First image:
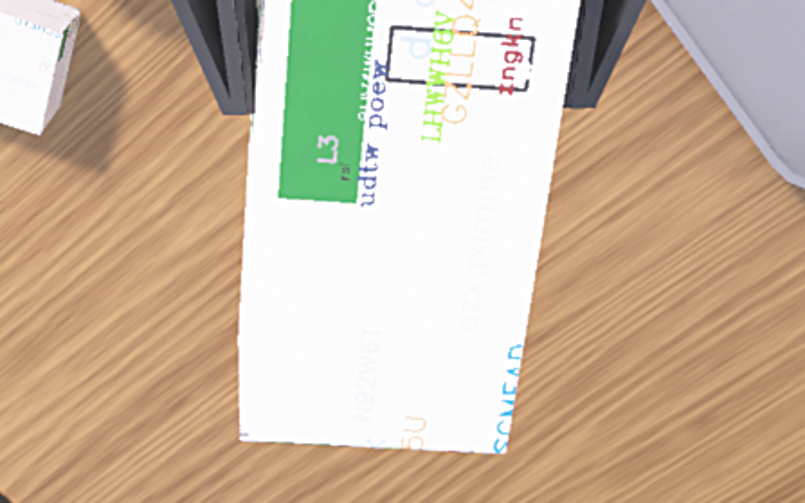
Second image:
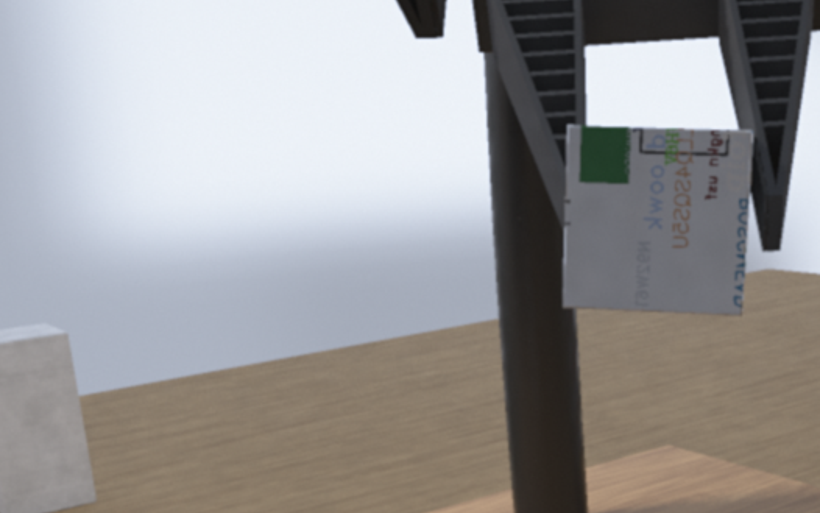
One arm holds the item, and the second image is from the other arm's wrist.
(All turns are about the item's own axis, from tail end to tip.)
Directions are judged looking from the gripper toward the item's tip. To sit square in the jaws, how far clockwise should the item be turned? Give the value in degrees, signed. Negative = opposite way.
5

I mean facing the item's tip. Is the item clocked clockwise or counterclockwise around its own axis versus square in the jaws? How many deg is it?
Clockwise, 5°

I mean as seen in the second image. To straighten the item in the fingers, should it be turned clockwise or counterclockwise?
Counterclockwise

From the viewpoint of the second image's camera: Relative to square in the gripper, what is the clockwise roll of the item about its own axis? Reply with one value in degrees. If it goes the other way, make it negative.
5
